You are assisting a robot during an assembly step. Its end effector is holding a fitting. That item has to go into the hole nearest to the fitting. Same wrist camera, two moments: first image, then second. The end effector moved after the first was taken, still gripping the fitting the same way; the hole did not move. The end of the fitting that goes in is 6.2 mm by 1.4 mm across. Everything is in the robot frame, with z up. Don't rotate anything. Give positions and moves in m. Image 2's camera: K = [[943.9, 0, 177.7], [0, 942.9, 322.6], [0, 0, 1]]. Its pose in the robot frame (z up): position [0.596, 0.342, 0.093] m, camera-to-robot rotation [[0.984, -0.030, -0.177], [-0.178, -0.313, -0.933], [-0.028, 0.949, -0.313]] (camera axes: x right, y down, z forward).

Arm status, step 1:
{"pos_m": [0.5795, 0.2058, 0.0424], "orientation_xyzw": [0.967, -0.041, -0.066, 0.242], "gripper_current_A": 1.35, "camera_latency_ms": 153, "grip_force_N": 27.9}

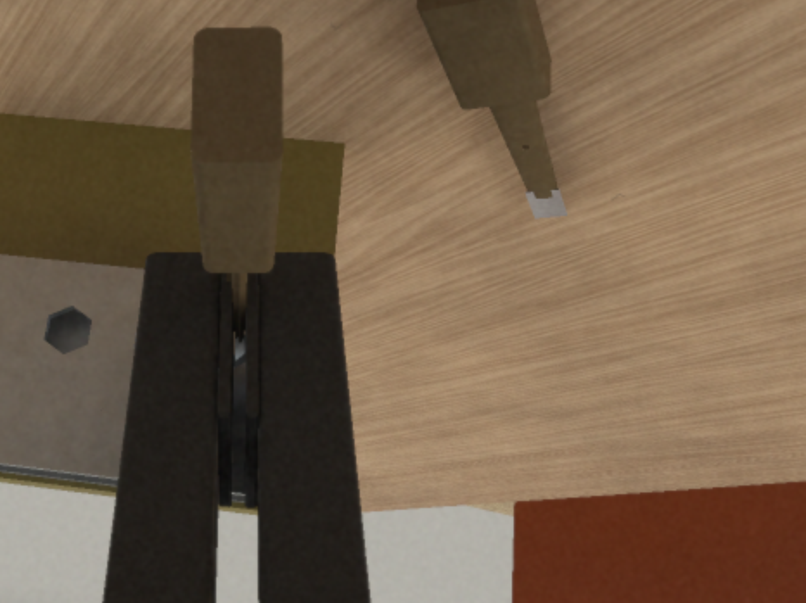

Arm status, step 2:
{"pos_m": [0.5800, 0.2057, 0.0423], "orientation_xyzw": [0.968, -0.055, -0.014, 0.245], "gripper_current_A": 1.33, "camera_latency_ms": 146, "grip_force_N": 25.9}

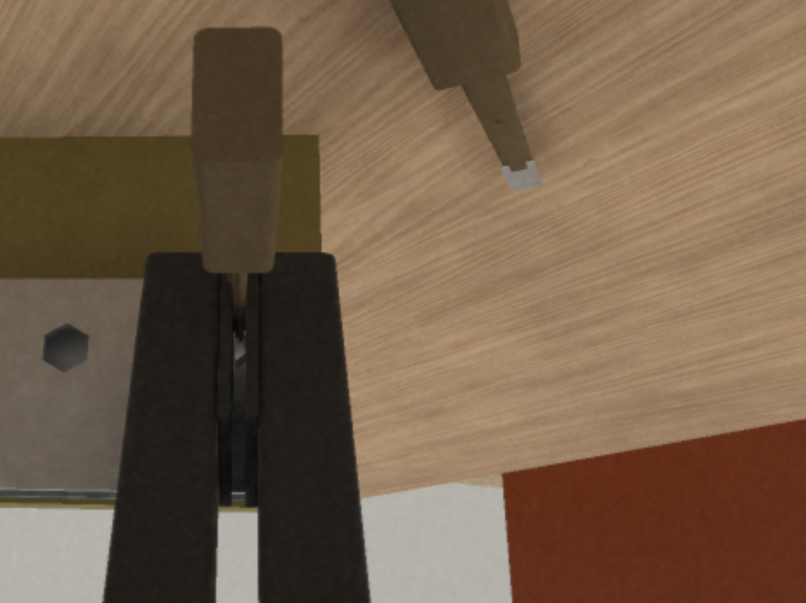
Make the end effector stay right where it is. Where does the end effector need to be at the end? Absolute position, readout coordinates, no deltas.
[0.5800, 0.2057, 0.0423]

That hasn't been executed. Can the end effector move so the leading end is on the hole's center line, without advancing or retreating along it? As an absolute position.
[0.5802, 0.2057, 0.0421]

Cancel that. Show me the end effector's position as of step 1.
[0.5795, 0.2058, 0.0424]
